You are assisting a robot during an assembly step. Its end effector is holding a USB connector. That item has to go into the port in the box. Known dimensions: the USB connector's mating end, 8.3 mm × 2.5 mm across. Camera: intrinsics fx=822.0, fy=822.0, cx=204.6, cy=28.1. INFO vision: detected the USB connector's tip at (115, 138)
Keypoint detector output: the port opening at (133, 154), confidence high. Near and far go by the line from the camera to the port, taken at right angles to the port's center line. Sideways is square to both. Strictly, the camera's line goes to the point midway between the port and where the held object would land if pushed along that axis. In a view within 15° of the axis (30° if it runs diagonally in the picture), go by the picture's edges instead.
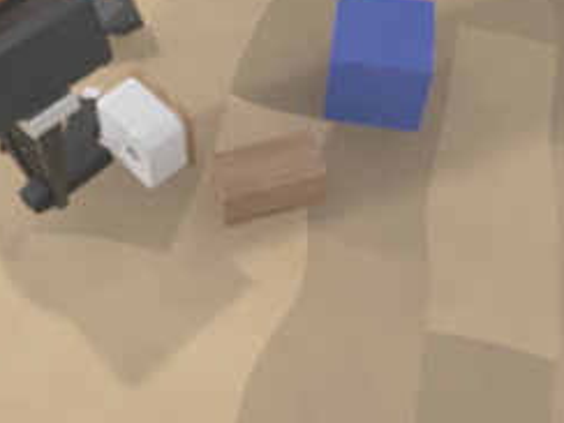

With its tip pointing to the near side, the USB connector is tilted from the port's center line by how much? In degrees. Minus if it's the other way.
-4.5
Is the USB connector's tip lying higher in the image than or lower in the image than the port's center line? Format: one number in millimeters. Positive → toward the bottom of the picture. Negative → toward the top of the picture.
-9.7
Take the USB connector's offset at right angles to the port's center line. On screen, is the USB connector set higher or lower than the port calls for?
higher
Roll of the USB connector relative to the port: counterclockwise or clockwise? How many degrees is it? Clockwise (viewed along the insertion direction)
Hard to tell from this view: probably between 7.0 degrees counterclockwise and 61.0 degrees counterclockwise. I'd look again from closer, or from another side.
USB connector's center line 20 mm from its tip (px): (77, 166)
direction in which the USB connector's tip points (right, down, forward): [0.71, -0.50, 0.50]
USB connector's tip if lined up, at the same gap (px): (128, 158)
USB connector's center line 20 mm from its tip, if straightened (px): (76, 166)
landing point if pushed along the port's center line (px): (120, 135)
